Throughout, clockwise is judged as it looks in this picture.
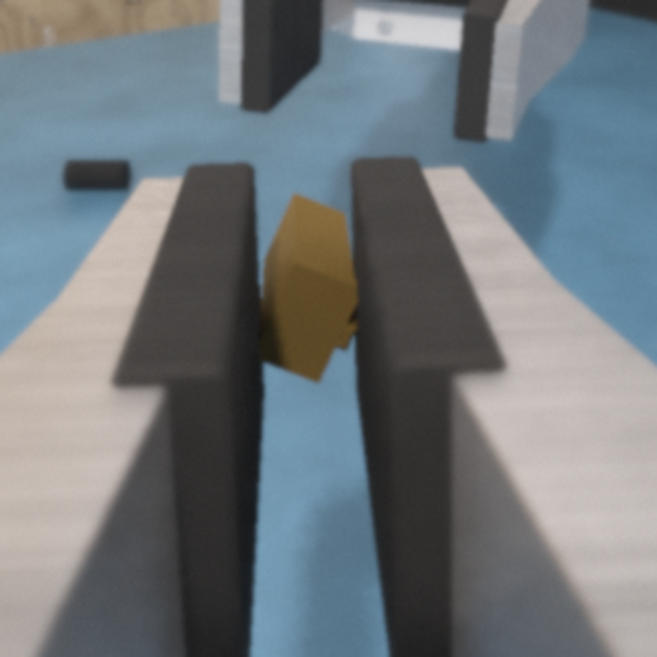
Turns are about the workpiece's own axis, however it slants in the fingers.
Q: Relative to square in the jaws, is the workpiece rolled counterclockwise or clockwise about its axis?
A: Clockwise
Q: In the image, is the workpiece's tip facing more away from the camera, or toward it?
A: Away
